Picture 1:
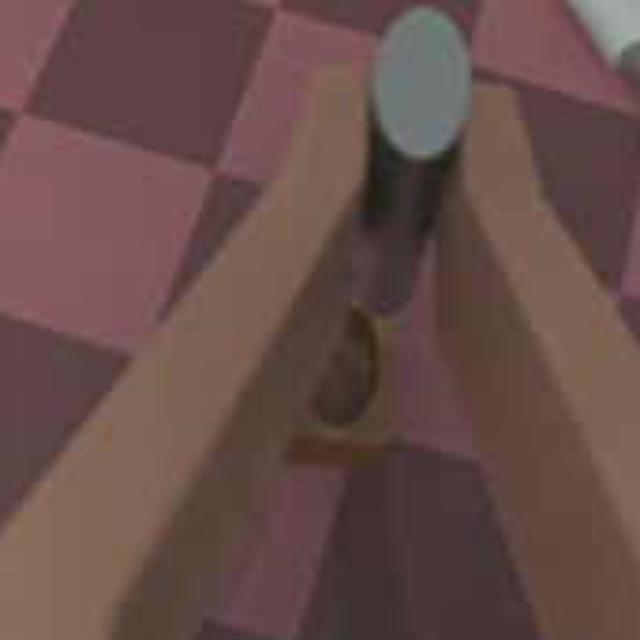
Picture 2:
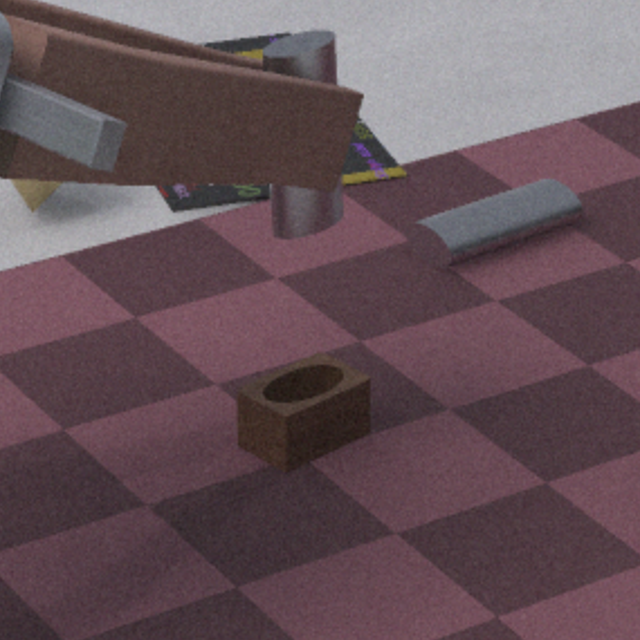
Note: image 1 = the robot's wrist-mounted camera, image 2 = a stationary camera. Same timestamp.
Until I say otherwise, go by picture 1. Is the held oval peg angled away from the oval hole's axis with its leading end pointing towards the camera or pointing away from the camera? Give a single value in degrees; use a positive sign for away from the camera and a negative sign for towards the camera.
1

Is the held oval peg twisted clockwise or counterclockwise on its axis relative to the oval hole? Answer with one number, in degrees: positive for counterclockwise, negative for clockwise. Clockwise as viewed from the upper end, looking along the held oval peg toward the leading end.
0
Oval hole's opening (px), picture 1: (341, 364)
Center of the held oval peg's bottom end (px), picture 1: (385, 253)
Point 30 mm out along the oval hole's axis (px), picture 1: (365, 279)
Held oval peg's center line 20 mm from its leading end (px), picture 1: (401, 176)
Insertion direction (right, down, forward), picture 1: [-0.05, 0.47, 0.88]
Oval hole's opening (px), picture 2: (303, 383)
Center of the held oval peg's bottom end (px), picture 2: (308, 223)
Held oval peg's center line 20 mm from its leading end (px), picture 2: (303, 134)
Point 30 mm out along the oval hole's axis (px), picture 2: (302, 255)
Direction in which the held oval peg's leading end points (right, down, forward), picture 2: [0.01, 0.92, 0.40]
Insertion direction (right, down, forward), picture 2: [-0.03, 0.91, 0.41]
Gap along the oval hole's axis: 37.6 mm
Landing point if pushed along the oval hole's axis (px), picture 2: (309, 385)
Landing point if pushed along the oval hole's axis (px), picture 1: (351, 363)

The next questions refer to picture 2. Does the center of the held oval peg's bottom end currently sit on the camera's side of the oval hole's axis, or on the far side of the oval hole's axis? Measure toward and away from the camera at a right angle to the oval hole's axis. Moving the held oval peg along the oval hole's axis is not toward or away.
Camera's side

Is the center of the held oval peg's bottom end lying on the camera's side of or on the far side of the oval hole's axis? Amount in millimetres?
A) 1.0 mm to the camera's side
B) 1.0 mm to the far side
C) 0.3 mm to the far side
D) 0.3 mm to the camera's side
A
